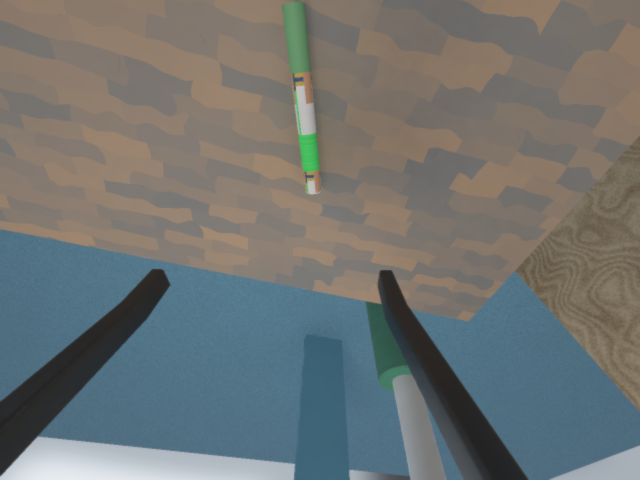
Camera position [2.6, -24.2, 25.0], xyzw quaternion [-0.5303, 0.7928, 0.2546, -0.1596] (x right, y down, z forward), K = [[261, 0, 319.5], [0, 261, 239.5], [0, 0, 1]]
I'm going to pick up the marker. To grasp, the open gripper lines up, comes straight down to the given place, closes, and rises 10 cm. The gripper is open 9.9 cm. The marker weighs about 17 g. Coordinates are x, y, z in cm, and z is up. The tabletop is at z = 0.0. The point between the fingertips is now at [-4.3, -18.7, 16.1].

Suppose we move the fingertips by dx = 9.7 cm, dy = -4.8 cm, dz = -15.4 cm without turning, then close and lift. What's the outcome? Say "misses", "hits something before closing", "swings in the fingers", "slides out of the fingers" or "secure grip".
secure grip

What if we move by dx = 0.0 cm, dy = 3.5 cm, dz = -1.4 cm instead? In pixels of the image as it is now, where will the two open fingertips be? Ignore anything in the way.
[130, 277] and [310, 278]

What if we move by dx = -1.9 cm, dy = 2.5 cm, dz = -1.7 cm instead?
[170, 292] and [339, 293]
